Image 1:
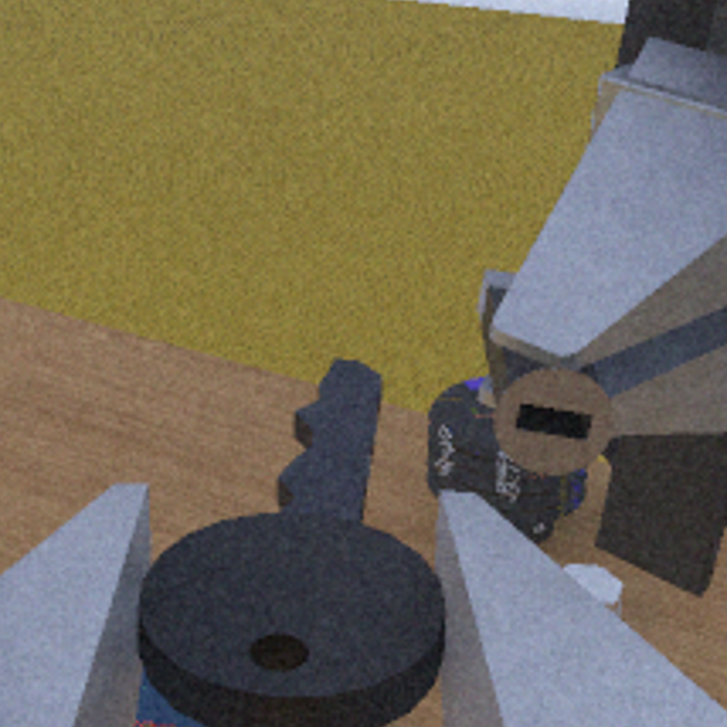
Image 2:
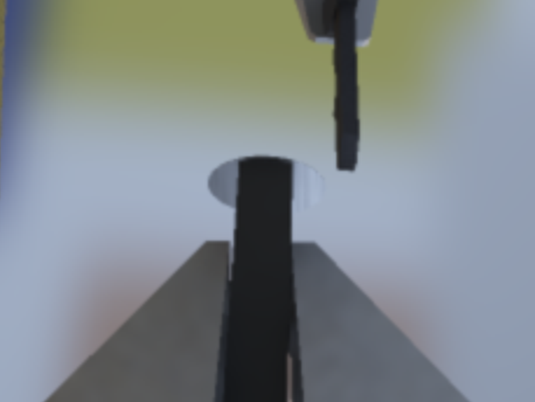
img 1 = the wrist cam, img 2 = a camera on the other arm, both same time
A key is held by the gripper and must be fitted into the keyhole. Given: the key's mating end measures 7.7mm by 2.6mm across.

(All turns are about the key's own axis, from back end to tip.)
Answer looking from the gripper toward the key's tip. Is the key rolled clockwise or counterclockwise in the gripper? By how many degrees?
0 deg
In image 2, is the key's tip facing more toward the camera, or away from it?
toward
